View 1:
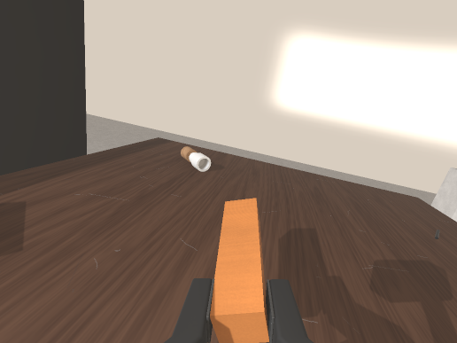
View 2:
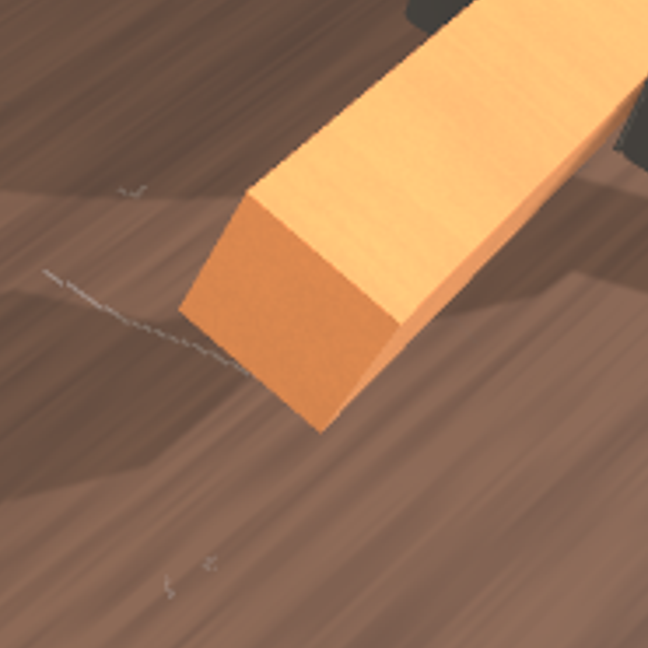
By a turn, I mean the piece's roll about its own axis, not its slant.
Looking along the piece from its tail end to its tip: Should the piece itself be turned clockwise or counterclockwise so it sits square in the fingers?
Clockwise
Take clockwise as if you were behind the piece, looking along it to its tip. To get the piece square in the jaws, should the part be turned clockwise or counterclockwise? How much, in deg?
Clockwise, 9 deg
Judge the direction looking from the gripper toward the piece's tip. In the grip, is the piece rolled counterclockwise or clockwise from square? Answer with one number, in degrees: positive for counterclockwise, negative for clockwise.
+9
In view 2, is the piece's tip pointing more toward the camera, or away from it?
Toward
